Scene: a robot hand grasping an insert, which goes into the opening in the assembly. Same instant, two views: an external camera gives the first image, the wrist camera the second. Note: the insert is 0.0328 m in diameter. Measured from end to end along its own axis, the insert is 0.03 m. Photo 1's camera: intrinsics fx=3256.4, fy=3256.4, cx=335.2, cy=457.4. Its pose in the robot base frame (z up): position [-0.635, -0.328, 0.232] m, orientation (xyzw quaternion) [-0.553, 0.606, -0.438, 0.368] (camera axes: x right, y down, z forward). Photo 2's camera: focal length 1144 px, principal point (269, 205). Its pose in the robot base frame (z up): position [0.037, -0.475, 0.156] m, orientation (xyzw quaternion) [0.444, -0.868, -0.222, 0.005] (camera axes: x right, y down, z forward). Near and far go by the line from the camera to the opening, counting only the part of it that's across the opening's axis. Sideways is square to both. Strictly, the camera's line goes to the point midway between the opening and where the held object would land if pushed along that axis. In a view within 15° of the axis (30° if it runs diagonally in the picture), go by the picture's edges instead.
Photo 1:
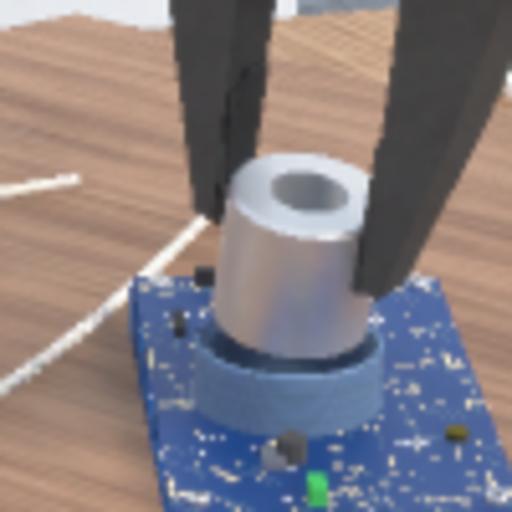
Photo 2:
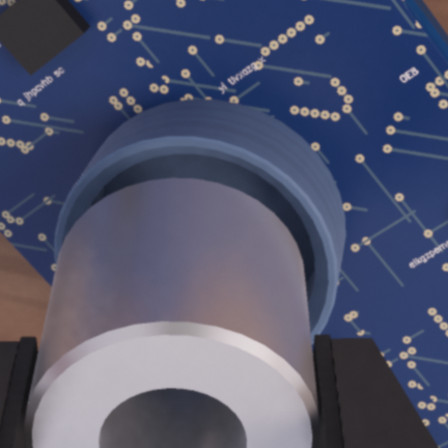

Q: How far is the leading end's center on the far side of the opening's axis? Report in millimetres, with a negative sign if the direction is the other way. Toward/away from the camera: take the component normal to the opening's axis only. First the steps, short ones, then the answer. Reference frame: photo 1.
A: Photo 1: leading end at (290, 314), opening at (289, 339)
Photo 2: leading end at (180, 283), opening at (193, 270)
Let g be the gap along the axis, d the offset away from photo 1's camera, and s the offset to the right in photo 1
s ≈ -0.1 mm
In photo 1 it looks 5.2 mm out along the axis: 0.92 g + 0.39 d = 5.2
In photo 2 it looks -0.9 mm across the axis (right is positive): -0.79 d + 0.61 s = -0.9
Solving: g = 5.2 mm, d = 1.1 mm
Answer: +1.1
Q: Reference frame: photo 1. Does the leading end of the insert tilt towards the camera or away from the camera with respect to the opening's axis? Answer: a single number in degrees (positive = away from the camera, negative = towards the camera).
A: +10
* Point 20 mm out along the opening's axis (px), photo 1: (293, 249)
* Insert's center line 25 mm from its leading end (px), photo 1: (306, 211)
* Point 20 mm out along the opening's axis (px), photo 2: (160, 352)
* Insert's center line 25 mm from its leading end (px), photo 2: (174, 415)
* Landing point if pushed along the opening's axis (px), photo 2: (188, 264)
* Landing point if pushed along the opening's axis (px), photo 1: (289, 337)
